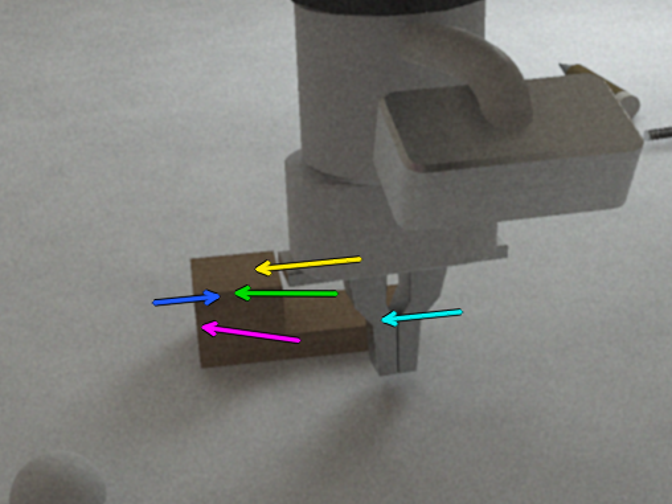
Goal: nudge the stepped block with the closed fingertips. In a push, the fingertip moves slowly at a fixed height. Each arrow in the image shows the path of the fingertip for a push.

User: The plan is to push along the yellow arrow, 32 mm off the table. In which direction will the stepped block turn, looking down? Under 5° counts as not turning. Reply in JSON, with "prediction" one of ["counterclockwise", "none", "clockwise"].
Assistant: {"prediction": "counterclockwise"}
